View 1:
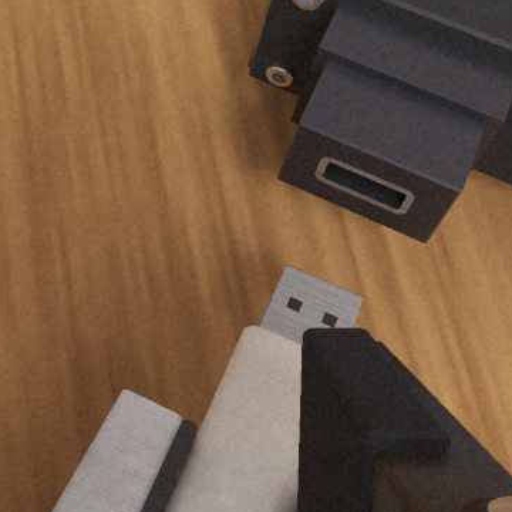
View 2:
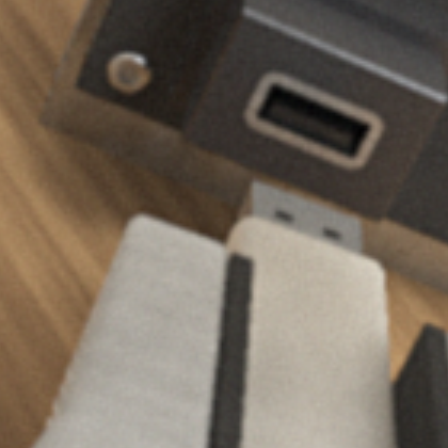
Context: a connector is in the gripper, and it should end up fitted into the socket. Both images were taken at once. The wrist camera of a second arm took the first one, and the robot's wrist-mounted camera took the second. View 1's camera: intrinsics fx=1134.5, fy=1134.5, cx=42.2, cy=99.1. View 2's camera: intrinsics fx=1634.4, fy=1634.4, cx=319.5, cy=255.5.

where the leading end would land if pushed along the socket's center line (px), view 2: [301, 150]
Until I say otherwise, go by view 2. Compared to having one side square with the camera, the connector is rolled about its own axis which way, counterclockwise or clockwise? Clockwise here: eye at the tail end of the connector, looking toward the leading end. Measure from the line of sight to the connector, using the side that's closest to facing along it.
clockwise
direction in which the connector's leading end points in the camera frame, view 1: [0.46, -0.74, 0.50]
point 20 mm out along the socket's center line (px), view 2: [313, 201]
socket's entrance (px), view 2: [313, 121]
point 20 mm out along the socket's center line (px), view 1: [319, 293]
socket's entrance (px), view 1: [363, 185]
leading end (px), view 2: [299, 217]
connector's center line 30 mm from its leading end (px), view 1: [247, 469]
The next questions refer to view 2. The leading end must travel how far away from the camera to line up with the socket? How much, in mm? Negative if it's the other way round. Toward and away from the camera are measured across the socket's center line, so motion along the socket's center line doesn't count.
-3.6
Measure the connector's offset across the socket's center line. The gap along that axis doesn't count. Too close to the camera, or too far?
Too far.
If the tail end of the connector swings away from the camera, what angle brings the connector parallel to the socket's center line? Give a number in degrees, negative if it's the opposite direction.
0
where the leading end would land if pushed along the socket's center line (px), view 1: [358, 198]
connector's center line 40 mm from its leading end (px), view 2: [295, 440]
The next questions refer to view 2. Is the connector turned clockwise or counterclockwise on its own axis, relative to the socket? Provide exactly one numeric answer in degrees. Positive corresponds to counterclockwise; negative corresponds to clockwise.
+2
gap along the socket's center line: 16.7 mm
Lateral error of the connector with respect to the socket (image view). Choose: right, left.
Left
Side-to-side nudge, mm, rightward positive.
1.4 mm
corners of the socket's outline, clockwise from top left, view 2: [272, 80], [373, 124], [354, 160], [254, 117]
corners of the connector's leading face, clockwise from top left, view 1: [286, 262], [365, 296], [358, 309], [281, 276]
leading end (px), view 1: [322, 286]
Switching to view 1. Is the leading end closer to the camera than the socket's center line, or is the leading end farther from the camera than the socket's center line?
farther
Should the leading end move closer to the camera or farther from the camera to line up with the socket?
closer
